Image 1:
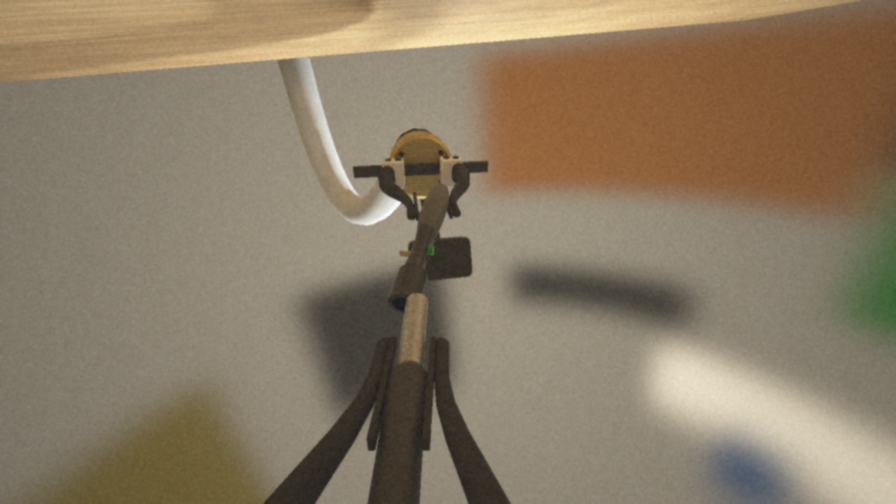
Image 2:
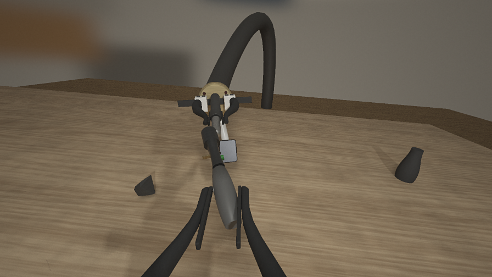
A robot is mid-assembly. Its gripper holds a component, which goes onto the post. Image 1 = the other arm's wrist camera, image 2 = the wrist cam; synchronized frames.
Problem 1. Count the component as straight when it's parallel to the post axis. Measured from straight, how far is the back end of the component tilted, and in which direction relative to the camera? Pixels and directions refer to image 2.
8°, away from the camera

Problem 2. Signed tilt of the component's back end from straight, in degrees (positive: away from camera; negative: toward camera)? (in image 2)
+8°

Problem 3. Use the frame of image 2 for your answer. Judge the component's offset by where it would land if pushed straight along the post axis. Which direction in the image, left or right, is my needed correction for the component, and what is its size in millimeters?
Right, 7.2 mm

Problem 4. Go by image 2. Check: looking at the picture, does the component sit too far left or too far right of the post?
Too far left

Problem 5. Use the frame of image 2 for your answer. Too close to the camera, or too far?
Too close.

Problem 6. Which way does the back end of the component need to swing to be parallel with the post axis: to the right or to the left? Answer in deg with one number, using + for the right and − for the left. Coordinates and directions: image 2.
-10

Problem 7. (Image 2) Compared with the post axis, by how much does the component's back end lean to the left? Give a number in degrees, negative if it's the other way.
-10

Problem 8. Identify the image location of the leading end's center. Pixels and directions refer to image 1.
(403, 304)

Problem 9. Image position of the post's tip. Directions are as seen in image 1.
(417, 298)

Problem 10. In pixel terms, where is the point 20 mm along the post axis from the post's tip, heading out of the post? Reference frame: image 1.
(421, 268)

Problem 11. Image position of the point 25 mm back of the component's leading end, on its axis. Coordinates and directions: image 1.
(416, 263)

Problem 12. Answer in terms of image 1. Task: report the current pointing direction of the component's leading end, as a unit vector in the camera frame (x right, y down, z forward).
[-0.16, 0.67, -0.73]

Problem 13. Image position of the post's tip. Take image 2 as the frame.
(216, 135)

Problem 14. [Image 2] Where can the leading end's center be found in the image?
(208, 132)

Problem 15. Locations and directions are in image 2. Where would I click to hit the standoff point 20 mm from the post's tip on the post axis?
(216, 147)

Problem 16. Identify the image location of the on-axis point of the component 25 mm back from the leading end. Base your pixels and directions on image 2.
(213, 150)

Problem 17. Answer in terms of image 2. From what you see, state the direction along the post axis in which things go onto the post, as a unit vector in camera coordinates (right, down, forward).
[-0.16, -0.51, 0.85]

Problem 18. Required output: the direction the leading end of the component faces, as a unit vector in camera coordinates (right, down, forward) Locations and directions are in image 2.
[-0.32, -0.62, 0.72]

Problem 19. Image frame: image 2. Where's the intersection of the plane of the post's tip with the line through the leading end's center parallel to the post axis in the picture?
(208, 131)

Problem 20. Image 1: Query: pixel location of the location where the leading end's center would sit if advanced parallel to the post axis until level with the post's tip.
(402, 307)
